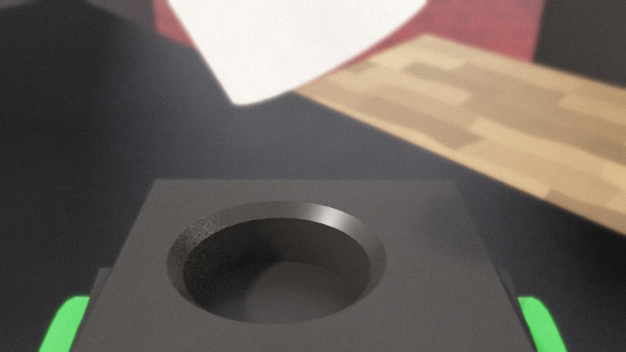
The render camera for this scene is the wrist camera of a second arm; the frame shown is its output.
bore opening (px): (277, 252)
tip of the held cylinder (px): (327, 41)
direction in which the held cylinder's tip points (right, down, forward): [0.49, 0.80, 0.35]
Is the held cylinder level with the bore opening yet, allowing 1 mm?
no
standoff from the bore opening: 0.0304 m
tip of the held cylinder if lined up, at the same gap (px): (273, 36)
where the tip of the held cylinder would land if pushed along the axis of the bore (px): (323, 261)
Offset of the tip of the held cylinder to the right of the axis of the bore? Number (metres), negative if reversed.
0.0064
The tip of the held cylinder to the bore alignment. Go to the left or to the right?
left
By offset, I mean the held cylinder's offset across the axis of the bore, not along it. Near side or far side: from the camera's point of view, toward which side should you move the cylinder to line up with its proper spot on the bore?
Far side
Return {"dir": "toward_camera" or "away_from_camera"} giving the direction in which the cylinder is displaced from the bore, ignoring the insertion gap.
{"dir": "toward_camera"}
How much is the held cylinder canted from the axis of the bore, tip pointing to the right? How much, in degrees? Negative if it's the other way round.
30
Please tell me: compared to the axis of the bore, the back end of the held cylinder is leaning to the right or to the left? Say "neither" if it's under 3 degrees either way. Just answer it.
left
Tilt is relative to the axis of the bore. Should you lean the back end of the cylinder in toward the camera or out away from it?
toward
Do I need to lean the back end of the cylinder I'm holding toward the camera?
Yes.
